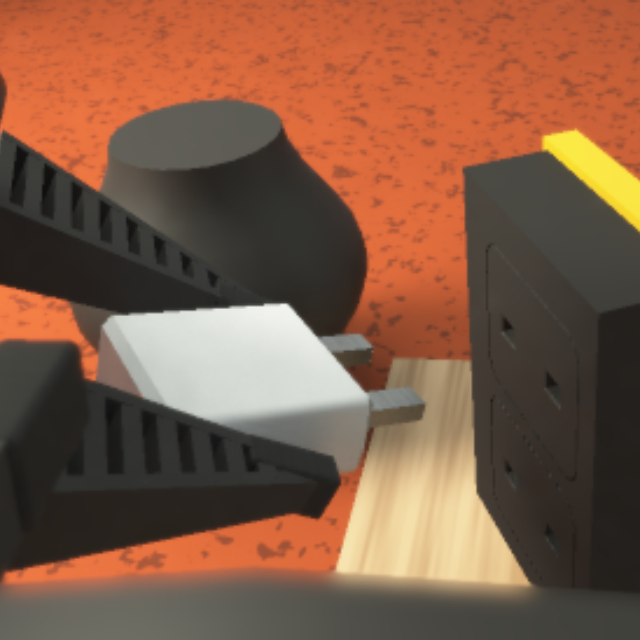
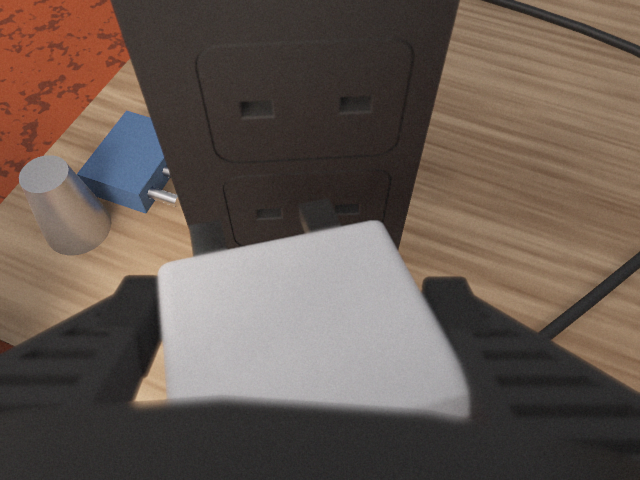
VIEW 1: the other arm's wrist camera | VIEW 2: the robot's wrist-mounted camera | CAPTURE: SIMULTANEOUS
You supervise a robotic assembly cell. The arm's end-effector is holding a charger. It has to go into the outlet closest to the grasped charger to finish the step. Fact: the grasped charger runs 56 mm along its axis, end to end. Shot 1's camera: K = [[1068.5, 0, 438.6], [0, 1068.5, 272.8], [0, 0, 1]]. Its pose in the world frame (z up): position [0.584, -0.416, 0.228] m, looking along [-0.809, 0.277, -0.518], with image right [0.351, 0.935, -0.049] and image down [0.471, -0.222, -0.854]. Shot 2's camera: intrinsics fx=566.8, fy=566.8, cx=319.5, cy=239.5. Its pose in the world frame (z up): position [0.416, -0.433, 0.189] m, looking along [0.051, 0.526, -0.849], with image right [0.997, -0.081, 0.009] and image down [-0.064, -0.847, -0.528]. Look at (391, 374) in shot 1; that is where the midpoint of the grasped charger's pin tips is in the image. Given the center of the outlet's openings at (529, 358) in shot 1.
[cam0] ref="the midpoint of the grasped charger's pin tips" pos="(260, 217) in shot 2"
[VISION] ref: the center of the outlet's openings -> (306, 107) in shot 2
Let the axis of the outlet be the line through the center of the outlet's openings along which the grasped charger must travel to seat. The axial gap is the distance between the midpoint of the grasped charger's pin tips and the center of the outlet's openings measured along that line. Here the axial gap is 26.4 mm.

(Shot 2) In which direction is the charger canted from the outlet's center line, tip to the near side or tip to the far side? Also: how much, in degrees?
17° to the far side
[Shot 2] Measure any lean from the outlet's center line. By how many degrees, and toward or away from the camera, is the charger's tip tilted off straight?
17 degrees, away from the camera.
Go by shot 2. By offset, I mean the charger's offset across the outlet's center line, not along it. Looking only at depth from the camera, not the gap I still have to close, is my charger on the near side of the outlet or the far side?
It's on the far side.
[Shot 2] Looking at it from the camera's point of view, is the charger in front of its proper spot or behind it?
behind
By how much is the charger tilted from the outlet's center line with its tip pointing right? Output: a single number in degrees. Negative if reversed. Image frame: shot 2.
-10
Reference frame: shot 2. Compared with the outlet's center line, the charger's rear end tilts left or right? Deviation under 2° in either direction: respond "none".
right
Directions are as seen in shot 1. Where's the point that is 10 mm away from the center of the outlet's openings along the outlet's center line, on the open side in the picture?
(483, 370)
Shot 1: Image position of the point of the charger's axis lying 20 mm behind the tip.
(304, 384)
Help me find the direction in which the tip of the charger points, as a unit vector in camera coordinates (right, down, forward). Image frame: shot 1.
[0.83, -0.05, 0.55]
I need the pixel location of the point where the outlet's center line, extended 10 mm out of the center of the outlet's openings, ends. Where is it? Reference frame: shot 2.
(309, 141)
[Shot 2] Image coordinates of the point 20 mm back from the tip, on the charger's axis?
(281, 286)
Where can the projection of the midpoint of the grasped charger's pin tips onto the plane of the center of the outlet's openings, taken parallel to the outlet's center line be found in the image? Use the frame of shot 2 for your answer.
(258, 121)
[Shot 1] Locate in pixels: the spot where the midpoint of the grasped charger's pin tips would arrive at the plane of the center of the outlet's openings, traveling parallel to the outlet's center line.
(508, 344)
